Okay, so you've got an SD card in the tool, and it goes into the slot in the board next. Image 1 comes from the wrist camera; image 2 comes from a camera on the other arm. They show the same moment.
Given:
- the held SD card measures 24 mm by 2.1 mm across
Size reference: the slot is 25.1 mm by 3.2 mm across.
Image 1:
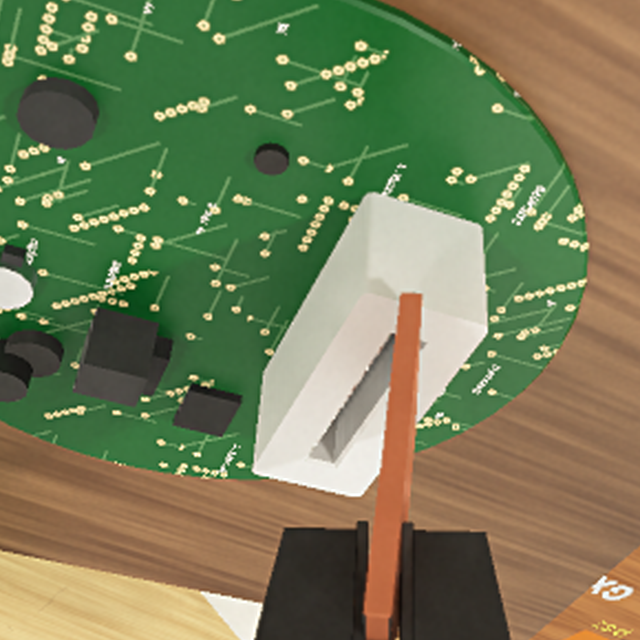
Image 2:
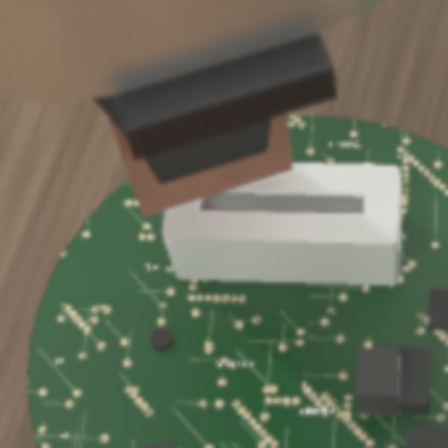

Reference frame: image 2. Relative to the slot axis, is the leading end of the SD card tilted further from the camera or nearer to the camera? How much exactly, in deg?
Further, 5 degrees

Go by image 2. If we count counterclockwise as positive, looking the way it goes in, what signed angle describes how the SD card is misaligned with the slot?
22°

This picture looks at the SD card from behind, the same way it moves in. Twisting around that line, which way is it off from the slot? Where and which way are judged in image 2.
Counterclockwise.

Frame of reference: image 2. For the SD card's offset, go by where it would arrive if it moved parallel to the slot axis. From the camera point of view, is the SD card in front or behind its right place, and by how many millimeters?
Behind, 3.8 mm
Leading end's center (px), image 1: (408,368)
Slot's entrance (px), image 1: (361,405)
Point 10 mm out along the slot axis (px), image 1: (358,488)
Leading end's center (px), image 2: (217,188)
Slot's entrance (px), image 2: (281,201)
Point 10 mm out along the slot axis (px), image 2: (276,167)
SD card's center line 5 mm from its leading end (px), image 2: (213,173)
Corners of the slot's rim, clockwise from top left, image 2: (201,190), (364,194), (363,212), (199,208)
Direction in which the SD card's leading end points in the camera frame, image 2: [0.03, 0.45, 0.89]
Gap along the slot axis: 0.0014 m
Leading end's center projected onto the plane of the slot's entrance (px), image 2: (218,192)
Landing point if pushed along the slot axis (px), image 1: (408,357)
